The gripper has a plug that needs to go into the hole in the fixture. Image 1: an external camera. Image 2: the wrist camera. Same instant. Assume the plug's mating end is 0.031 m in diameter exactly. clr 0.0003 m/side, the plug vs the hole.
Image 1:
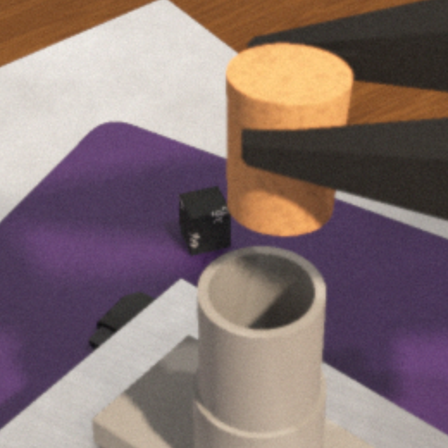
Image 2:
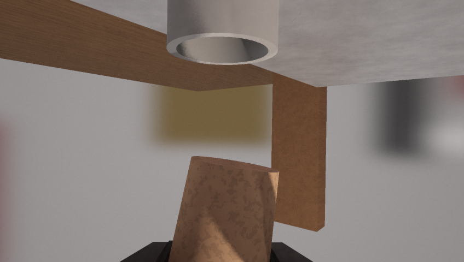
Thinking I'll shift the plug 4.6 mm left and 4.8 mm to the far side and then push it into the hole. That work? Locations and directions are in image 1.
Not yet. Tilt the plug's rear end 8° to the near side, pivoting on its leading end. Then make that move, and slide it straight in.
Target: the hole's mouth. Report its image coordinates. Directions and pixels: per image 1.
[261, 290]
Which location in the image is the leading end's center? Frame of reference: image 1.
[280, 205]
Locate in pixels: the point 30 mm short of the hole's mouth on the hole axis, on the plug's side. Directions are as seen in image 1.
[263, 215]
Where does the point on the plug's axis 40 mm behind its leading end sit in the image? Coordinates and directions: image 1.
[289, 77]
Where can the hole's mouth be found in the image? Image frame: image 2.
[222, 51]
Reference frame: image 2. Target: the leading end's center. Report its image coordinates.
[235, 163]
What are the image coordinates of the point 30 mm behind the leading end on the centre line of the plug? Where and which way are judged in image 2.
[220, 254]
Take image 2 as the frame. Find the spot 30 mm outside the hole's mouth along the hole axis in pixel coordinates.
[220, 138]
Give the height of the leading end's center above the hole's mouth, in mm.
38.2 mm
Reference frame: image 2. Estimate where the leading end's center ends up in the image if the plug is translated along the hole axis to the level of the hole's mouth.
[237, 48]
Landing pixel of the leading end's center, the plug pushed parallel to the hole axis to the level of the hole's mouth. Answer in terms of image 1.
[277, 302]
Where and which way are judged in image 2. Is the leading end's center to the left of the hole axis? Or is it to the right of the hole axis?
right
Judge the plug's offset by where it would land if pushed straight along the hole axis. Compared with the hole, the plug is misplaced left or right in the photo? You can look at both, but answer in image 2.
Right
